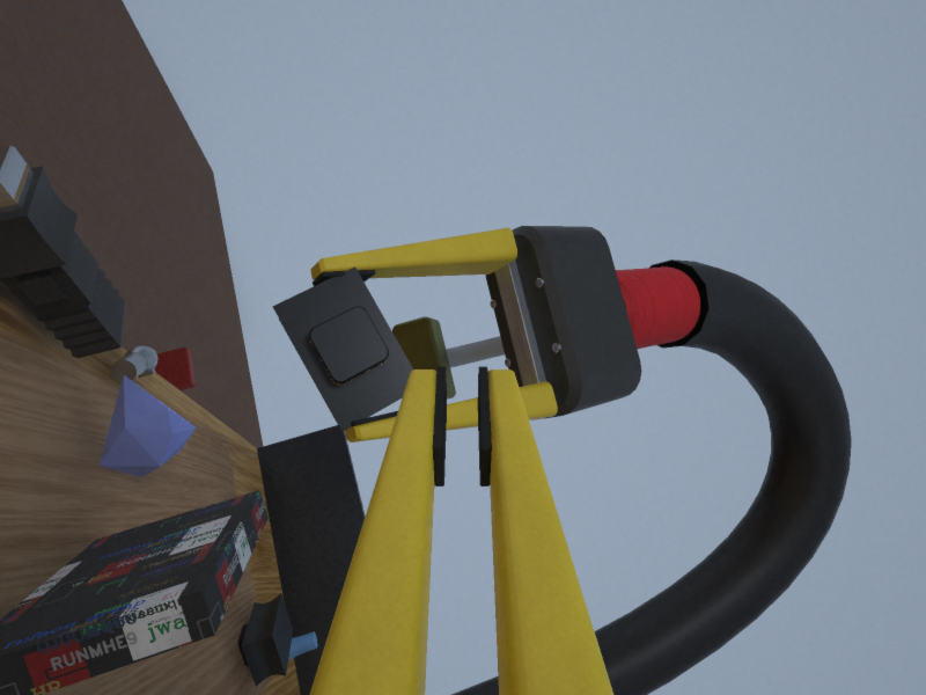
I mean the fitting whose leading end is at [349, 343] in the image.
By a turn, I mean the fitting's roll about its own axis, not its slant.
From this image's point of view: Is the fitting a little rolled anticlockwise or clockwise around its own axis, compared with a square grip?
anticlockwise

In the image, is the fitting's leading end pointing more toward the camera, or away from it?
toward

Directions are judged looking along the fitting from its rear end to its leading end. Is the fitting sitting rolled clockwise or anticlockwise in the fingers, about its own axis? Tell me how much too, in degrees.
clockwise, 17 degrees

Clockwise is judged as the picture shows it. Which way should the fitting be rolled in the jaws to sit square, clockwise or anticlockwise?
clockwise

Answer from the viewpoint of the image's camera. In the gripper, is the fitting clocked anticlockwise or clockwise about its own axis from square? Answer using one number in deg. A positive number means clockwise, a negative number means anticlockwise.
-17
